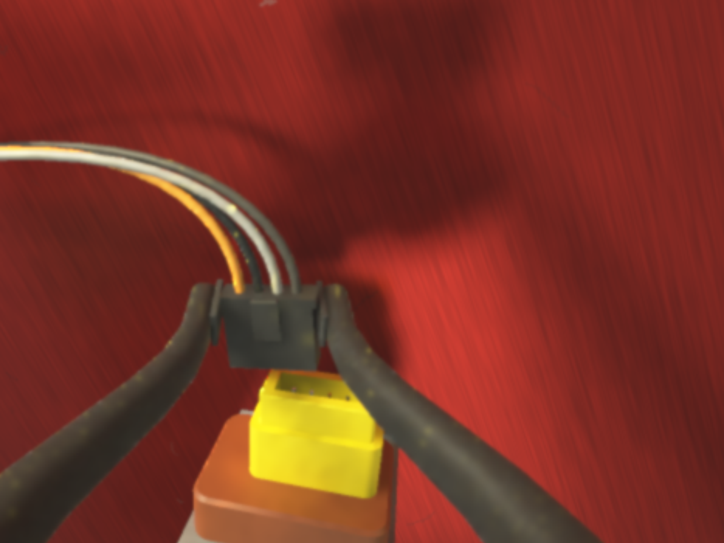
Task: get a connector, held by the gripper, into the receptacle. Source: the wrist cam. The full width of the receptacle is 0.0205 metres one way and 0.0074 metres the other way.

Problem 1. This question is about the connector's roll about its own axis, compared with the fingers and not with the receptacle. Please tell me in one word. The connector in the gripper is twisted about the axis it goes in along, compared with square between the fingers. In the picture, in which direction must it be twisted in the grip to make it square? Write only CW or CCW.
CCW
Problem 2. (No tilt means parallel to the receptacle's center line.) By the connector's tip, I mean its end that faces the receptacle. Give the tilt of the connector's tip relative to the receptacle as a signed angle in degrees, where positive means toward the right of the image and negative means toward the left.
+6°
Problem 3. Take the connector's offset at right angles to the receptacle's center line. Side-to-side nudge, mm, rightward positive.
10.7 mm
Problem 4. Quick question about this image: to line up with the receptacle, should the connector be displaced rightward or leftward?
It should be displaced rightward.
